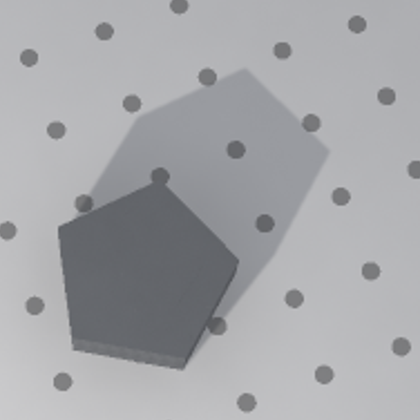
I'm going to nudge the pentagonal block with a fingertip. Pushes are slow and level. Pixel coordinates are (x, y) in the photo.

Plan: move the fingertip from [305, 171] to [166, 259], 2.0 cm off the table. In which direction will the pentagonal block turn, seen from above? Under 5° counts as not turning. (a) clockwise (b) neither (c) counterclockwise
b

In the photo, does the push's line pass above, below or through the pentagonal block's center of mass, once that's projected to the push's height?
Through it

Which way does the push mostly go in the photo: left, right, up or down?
left
